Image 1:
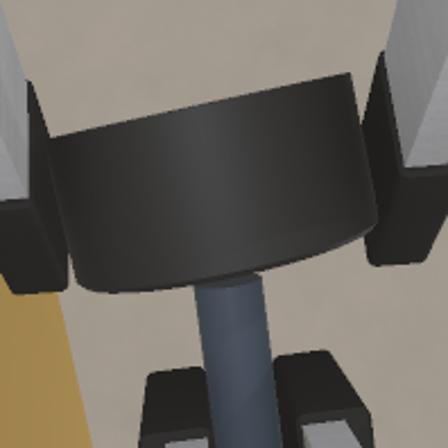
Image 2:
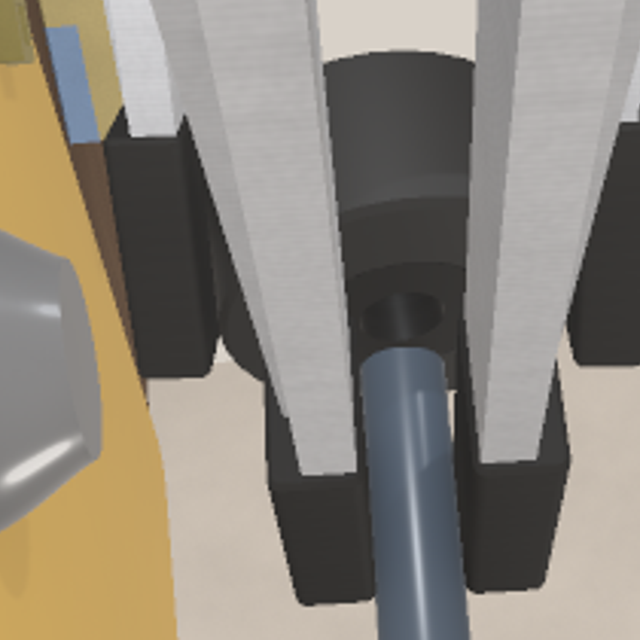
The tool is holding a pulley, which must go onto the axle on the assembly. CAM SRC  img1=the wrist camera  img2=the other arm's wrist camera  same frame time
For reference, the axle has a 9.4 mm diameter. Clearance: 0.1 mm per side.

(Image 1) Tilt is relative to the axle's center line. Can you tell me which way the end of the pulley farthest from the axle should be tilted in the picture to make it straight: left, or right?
Right
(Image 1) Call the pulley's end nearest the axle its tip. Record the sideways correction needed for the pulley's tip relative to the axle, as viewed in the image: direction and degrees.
Left, 4.7°
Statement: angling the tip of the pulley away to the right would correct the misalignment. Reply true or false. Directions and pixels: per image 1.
false
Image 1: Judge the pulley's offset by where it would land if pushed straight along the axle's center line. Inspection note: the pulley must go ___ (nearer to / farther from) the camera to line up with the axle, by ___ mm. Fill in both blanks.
Farther from, 3.4 mm
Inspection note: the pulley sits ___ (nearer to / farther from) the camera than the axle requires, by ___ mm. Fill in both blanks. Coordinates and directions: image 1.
Nearer to, 3.4 mm
